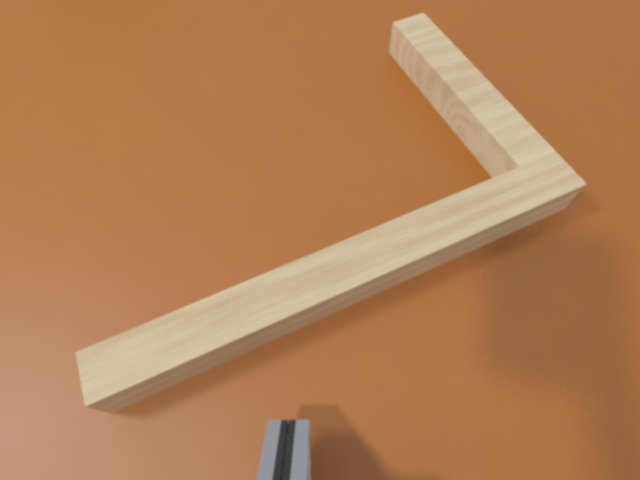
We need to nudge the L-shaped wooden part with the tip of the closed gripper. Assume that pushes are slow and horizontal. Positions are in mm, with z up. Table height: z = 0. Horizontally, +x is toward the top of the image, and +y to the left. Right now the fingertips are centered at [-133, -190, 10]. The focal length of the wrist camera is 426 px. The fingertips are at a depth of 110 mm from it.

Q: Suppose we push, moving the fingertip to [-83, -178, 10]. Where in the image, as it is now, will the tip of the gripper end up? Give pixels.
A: [258, 274]

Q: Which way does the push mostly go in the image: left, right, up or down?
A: up

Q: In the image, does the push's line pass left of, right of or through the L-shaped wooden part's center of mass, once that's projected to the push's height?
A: Left of it

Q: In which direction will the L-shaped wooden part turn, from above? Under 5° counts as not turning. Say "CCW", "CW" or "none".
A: CW
